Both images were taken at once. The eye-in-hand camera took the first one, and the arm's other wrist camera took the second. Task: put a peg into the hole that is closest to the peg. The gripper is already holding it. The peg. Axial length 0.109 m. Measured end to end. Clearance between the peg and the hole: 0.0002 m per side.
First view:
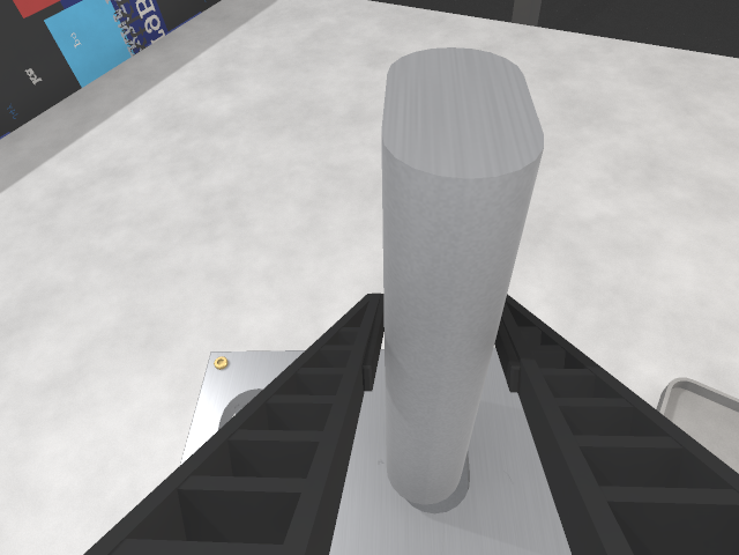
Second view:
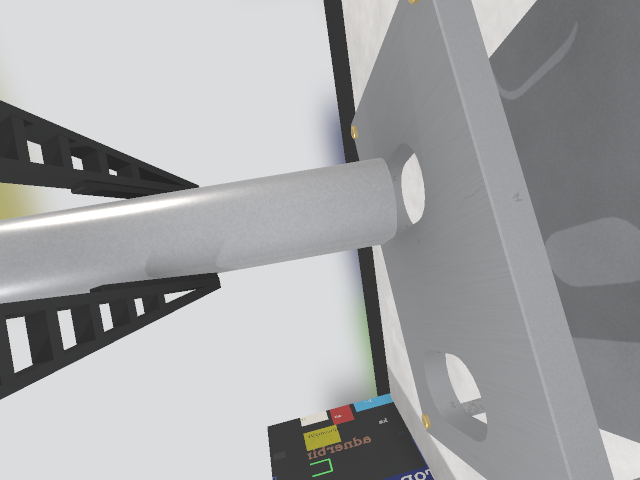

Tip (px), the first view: (423, 437)
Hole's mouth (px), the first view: (431, 445)
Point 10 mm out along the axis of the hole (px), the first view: (432, 432)
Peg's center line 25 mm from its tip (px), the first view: (427, 394)
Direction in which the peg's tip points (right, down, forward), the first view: [0.01, 0.69, 0.72]
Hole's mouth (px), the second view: (399, 192)
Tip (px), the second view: (380, 204)
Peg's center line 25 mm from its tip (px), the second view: (299, 218)
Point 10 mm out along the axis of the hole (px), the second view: (367, 198)
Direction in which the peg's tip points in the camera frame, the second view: [0.98, -0.17, 0.06]
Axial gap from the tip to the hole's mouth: 7 mm
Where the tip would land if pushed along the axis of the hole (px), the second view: (401, 200)
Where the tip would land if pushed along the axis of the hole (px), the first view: (423, 445)

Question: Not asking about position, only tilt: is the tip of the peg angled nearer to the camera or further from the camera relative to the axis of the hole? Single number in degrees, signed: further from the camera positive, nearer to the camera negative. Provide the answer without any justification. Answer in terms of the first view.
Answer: -4.9

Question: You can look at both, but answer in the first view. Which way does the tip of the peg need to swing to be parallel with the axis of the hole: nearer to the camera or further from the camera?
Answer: Further

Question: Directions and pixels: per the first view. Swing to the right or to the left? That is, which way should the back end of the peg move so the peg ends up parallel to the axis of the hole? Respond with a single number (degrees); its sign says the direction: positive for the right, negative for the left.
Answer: -2.3

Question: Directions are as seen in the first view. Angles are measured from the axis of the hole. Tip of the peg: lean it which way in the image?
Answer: Right

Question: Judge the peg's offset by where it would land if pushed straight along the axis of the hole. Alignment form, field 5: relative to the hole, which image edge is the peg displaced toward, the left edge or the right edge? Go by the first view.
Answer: Left edge

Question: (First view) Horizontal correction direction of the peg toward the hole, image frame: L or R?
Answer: R

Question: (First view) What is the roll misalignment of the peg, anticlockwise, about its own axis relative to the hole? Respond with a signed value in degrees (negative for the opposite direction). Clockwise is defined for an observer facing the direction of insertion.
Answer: -1.6

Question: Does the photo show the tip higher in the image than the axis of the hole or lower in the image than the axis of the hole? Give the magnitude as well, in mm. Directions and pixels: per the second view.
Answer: 3 mm lower

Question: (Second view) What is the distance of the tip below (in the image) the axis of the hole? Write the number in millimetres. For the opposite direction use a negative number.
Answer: 3
